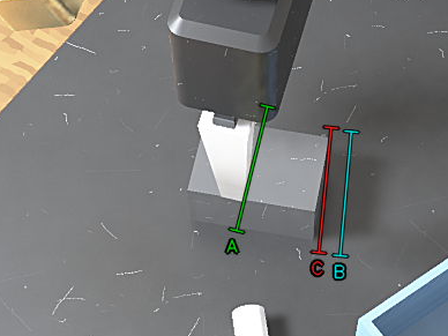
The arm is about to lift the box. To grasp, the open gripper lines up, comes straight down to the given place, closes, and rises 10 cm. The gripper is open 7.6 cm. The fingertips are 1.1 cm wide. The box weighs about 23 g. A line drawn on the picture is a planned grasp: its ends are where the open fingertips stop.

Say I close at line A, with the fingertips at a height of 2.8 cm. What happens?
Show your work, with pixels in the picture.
Open fingertips: (236, 230) and (267, 106)
Way in: clear.
The fingers overlap it by 0.3 cm from their tips.
Width at the pads: 4.4 cm
Once gripped, the pads press on it head-on.
Weight: about 23 g
Center of mass: (259, 179), 0.3 cm horizontally from the middle of where it's gripped
The pads can hold that.
Answer: It's held firmly, and lifts cleanly.
